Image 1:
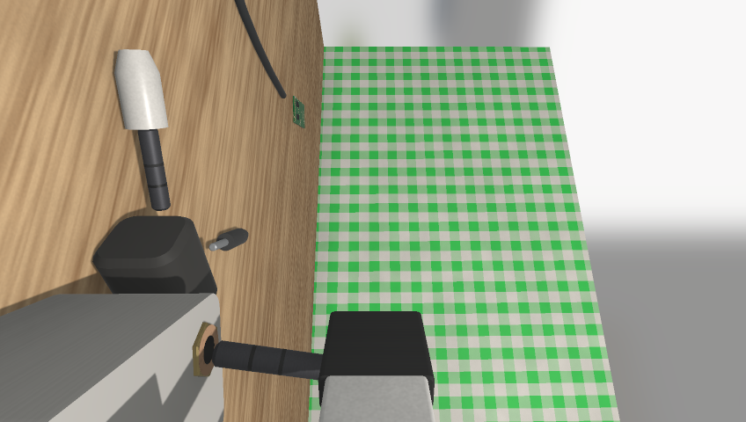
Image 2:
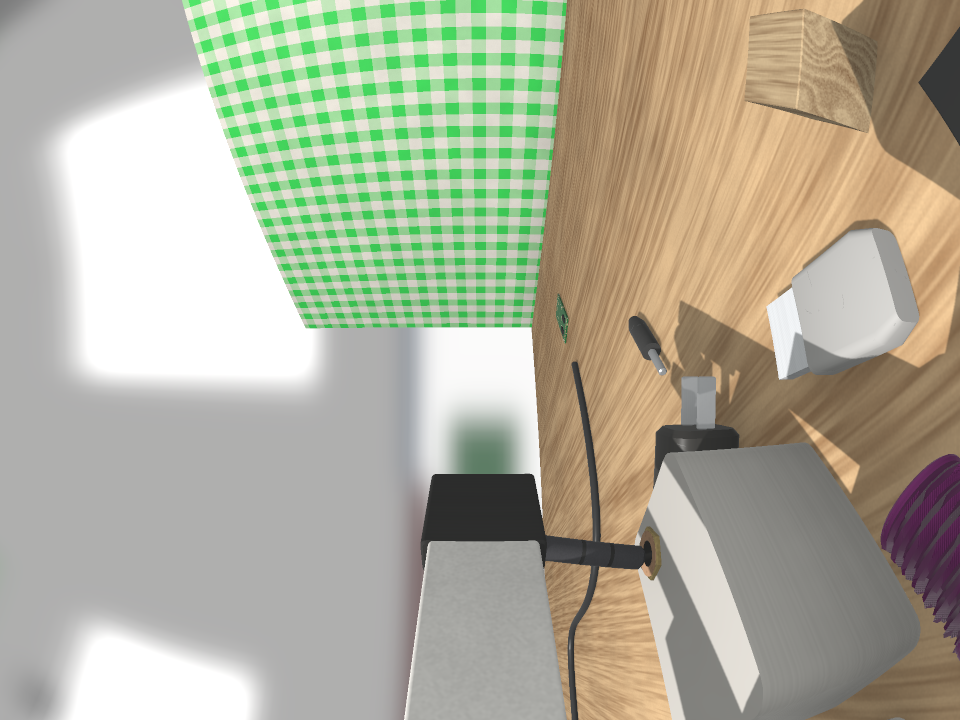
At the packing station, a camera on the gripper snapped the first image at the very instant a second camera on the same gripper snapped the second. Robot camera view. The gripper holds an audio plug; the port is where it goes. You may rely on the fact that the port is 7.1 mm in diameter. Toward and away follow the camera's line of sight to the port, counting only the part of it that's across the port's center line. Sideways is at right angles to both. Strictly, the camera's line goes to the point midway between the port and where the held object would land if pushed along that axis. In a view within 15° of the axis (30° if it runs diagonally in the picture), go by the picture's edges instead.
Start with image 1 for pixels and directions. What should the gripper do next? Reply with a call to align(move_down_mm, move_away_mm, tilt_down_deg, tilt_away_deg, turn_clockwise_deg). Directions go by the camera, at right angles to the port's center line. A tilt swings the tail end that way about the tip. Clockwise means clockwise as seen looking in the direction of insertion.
align(-0.8, 1.1, -8, -8, 0)
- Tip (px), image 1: (215, 352)
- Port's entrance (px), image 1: (209, 349)
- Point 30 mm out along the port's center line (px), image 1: (326, 348)
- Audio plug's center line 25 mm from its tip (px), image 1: (313, 366)
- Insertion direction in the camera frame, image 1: [-1.00, 0.00, -0.01]
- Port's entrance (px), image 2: (647, 553)
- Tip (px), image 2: (641, 557)
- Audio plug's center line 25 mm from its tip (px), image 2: (549, 548)
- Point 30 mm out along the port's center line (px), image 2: (533, 560)
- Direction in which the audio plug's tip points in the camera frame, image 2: [0.98, 0.19, 0.02]
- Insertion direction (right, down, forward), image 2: [1.00, 0.00, -0.01]
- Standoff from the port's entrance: 2 mm
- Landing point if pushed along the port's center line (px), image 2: (648, 557)
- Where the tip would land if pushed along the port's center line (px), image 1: (206, 353)

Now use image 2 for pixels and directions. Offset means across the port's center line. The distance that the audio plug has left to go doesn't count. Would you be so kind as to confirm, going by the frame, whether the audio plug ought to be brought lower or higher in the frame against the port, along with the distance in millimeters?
Higher, 1 mm

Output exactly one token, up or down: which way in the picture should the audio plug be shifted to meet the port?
up
